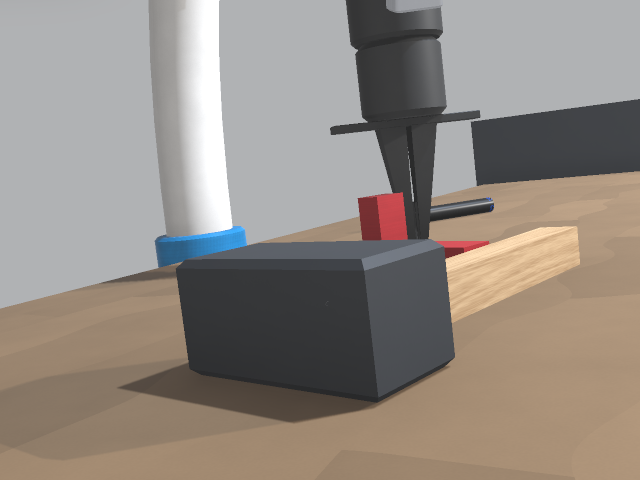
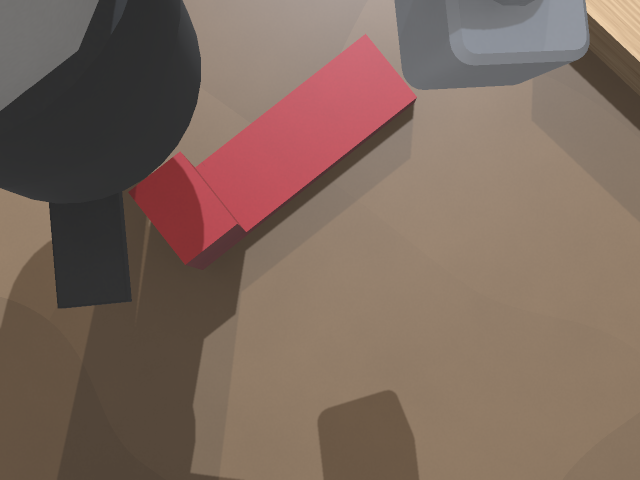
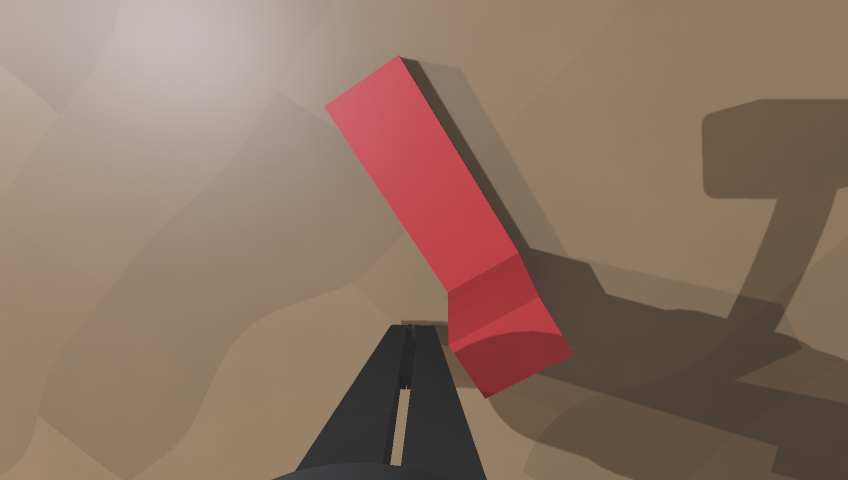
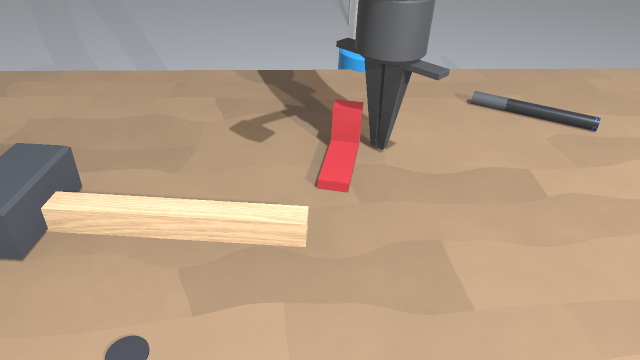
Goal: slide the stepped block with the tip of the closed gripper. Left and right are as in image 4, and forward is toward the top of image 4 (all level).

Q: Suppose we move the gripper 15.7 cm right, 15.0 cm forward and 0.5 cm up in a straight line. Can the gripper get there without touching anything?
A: No.
